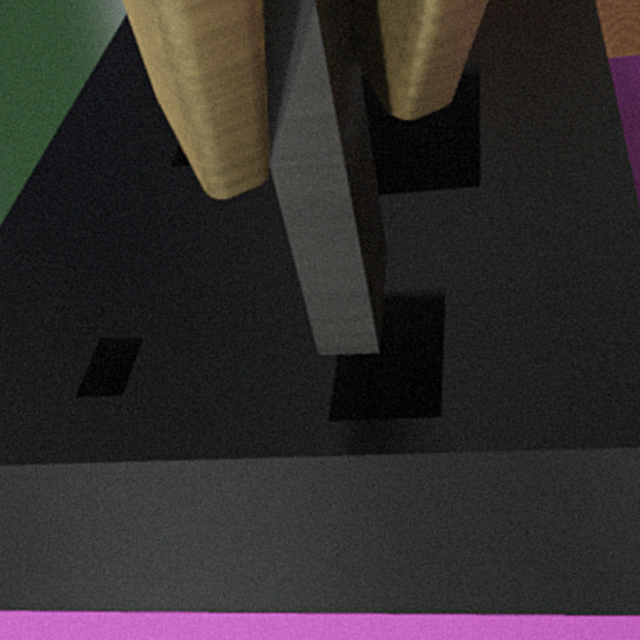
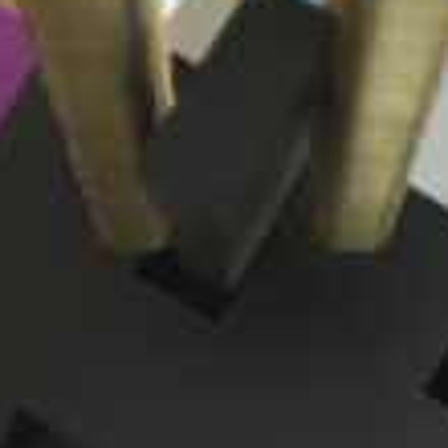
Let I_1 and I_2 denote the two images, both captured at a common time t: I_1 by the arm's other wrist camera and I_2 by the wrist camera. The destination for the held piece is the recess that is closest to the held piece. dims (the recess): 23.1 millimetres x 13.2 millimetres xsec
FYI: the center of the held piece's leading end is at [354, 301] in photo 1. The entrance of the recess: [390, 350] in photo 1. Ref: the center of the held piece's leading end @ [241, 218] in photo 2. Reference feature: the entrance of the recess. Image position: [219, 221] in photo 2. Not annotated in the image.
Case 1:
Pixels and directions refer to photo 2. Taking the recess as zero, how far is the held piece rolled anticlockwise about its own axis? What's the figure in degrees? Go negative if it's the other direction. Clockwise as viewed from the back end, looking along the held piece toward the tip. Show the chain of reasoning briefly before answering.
Across its tip, its midline runs from [217, 204] to [266, 232]
Matched to the recess, that would run from [217, 204] to [266, 232]
So it's rolled about 0°
=> 0
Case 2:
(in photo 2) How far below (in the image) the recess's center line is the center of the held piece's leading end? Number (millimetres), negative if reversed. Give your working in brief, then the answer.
Tip at [241, 218], recess at [219, 221]
Gap along the axis ≈ 9.2 mm
Pushed straight in, it lands at [244, 225]
Its miss has a component of 3.5 px toward the bottom of the picture
Scale that way ≈ 7.64 px/mm
Offset = 3.5 / 7.64 = 0.5 mm
=> 0.5
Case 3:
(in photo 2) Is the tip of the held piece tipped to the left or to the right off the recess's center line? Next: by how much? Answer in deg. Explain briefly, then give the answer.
Tip at [241, 218]
50 mm back along its center line: [239, 98]
If it were straight, that would be at [219, 153]
The difference has a component of 20.2 px to the right
At about 14.51 px/mm, that's 20.2 / 14.51 = 1.4 mm
Its back end leans asin(1.4 / 50) = 2° that way, so its tip points to the left
=> 2° left
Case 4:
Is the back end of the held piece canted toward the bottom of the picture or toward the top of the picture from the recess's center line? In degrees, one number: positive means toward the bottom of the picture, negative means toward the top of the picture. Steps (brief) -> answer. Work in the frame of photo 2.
Tip at [241, 218]
50 mm back along its center line: [239, 98]
If it were straight, that would be at [219, 153]
The difference has a component of 54.8 px toward the top of the picture
At about 13.92 px/mm, that's 54.8 / 13.92 = 3.9 mm
Its back end leans asin(3.9 / 50) = 4° that way, so its tip points toward the bottom of the picture
=> -4
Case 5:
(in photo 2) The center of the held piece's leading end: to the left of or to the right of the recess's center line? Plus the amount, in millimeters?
3.1 mm right
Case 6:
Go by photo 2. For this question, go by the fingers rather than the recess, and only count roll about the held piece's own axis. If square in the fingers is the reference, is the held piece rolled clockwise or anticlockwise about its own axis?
clockwise
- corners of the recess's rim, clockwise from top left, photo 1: [346, 294], [445, 287], [441, 417], [327, 421]
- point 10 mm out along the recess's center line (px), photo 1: [379, 288]
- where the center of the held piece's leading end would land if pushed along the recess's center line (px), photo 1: [366, 358]
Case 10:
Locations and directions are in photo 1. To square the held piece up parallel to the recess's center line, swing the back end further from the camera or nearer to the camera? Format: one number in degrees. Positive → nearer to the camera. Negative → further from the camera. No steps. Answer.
-5
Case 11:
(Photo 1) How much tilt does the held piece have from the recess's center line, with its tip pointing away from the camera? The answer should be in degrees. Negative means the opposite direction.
5
